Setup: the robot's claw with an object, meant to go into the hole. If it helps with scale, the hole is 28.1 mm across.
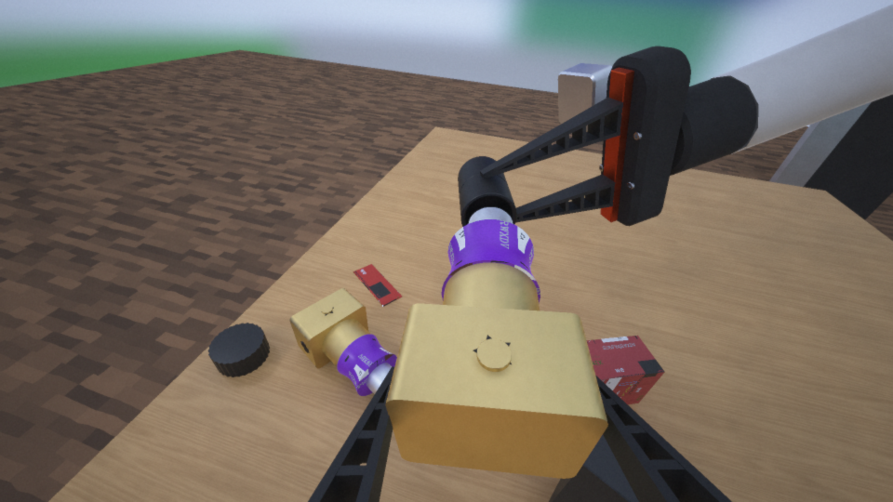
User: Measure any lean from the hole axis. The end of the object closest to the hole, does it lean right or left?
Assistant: It leans right.
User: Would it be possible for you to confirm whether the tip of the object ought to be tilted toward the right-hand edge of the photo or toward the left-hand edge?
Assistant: It ought to be tilted toward the left-hand edge.
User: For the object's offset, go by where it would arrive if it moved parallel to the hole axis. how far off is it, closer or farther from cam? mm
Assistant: closer, 2.6 mm
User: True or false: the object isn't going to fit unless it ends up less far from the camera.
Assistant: False
